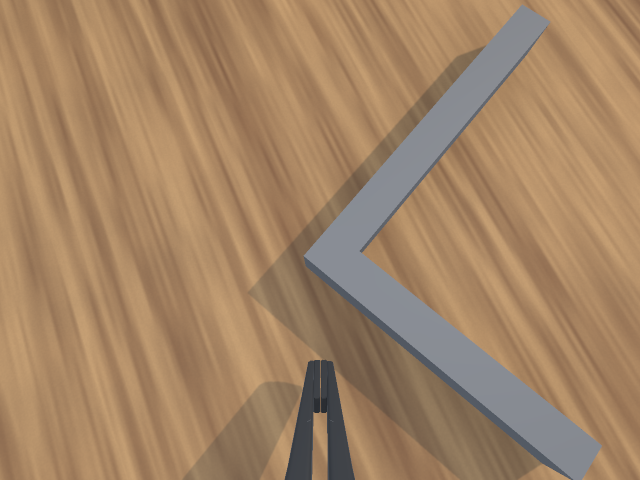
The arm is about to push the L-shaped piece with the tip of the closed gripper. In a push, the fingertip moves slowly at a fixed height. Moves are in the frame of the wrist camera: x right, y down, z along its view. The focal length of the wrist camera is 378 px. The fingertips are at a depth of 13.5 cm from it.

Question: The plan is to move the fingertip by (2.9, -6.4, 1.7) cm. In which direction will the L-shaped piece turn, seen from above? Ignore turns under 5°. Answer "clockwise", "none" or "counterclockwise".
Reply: clockwise

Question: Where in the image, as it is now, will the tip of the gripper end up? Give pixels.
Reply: (393, 192)

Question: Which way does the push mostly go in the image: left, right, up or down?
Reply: up

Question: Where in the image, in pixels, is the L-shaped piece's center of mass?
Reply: (438, 221)

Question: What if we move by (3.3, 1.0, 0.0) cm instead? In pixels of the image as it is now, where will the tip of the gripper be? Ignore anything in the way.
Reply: (413, 396)

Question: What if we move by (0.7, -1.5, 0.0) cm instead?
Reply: (339, 325)

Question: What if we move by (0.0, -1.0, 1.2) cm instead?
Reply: (320, 330)

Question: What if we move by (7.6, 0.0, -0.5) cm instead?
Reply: (542, 372)

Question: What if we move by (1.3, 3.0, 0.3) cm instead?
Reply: (354, 447)

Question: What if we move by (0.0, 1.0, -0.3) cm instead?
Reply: (320, 399)

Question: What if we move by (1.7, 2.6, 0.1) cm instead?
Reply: (368, 440)
